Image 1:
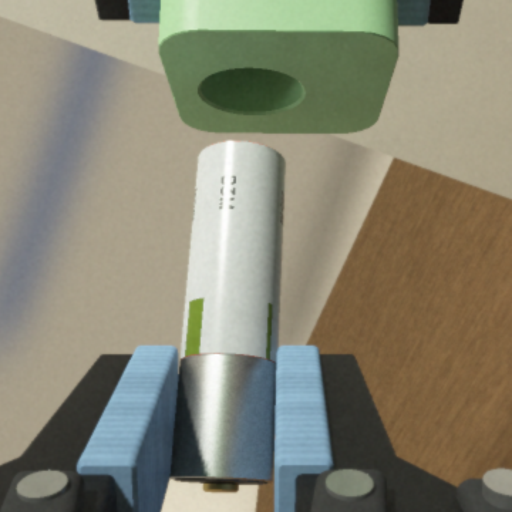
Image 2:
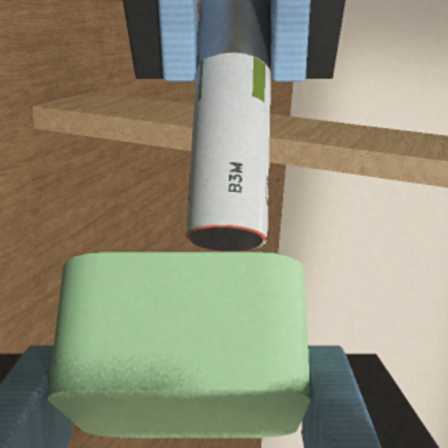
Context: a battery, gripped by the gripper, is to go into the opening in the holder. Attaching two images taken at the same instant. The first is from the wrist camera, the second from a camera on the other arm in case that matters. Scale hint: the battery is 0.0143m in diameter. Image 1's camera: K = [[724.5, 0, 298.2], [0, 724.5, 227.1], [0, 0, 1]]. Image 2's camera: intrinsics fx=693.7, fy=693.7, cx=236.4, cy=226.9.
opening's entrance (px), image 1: (251, 93)
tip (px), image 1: (242, 159)
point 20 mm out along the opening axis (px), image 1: (249, 208)
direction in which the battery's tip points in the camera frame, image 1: [0.03, -0.93, 0.37]
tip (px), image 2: (226, 240)
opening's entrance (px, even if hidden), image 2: (217, 299)
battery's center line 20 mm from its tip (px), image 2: (230, 137)
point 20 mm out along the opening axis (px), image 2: (218, 194)
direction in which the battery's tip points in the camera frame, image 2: [-0.03, 0.94, -0.33]
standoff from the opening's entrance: 11.4 mm
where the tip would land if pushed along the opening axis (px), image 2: (225, 302)
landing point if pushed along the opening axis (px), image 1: (243, 96)
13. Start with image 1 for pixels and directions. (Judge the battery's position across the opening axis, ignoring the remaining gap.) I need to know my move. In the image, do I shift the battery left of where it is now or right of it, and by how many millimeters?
Right of it, 1.3 mm
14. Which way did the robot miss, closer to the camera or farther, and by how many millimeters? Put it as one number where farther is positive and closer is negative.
+1.2 mm
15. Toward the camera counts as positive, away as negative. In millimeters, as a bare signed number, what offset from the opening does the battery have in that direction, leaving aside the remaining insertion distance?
-1.2
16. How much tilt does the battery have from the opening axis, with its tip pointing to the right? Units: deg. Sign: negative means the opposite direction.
2.3
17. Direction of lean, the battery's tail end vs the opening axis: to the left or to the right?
left
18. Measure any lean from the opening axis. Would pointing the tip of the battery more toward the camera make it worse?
No
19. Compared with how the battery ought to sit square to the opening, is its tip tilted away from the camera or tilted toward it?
Away from the camera
